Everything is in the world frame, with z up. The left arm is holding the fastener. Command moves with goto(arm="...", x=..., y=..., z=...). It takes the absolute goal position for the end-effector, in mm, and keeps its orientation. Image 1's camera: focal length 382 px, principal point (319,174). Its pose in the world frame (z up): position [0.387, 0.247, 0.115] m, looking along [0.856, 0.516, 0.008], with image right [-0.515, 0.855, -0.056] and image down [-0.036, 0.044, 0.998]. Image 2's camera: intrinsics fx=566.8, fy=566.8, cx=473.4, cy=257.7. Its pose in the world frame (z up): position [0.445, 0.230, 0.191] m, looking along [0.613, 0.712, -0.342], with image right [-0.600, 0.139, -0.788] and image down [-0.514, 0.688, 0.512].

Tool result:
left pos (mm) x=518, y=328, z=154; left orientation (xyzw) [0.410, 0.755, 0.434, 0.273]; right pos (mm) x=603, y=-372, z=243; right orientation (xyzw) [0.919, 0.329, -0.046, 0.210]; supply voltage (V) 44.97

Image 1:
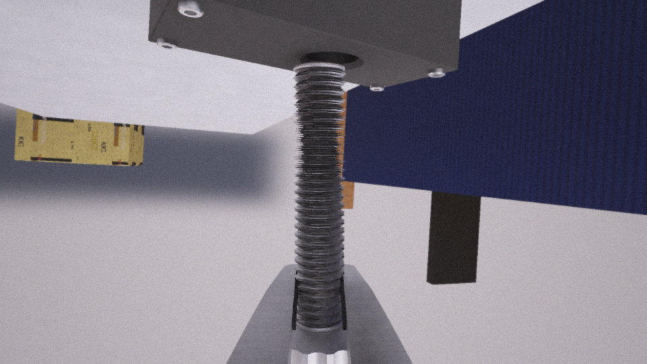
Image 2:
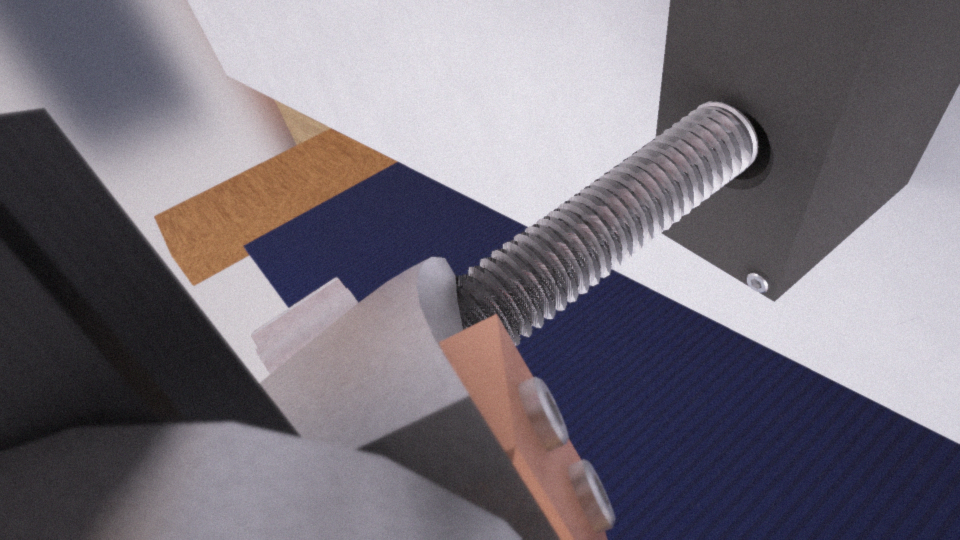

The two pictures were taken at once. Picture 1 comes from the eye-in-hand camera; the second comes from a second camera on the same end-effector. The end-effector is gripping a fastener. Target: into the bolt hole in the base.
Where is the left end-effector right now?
x=518, y=328, z=154
